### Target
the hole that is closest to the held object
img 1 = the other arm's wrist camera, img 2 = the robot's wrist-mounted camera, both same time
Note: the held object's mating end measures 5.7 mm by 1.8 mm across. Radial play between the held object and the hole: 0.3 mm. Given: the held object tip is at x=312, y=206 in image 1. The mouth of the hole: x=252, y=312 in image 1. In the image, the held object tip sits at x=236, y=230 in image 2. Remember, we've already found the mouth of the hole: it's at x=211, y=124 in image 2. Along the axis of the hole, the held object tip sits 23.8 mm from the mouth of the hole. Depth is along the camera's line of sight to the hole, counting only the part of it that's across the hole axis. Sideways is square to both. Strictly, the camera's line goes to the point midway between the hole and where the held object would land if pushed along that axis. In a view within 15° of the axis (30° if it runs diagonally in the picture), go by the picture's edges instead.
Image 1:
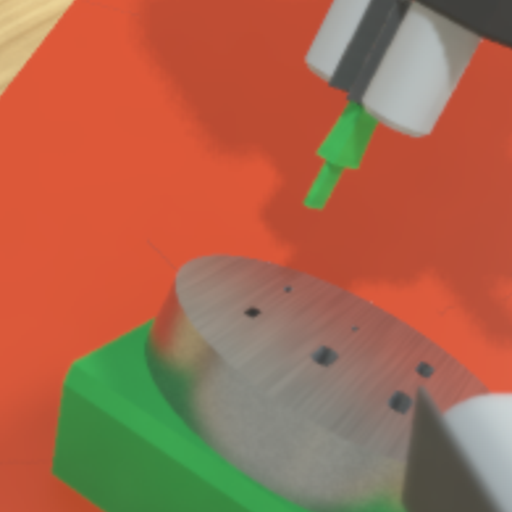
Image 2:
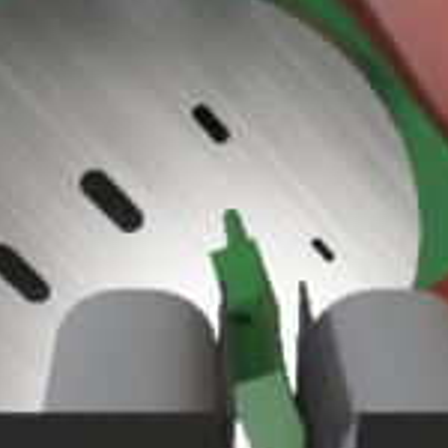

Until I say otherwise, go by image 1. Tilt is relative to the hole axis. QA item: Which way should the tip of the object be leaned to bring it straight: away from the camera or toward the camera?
The tip should be leaned 3° away from the camera.
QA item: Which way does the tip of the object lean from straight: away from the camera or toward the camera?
The tip leans 3° toward the camera.
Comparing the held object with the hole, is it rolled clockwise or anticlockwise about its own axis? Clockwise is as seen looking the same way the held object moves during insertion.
Clockwise
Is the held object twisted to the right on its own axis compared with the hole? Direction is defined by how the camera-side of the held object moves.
No
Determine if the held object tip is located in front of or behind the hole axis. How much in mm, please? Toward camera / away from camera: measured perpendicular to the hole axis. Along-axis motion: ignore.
Behind, 3.2 mm
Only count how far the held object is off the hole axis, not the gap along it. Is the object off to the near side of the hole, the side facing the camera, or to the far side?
far
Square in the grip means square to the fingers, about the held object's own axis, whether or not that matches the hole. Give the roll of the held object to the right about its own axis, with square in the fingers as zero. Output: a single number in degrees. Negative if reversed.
19
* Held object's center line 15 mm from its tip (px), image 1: x=350, y=137
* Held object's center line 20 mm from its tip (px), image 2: x=255, y=342
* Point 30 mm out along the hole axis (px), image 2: x=219, y=234
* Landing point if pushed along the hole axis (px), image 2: x=227, y=144
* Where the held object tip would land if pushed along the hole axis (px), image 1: x=258, y=309
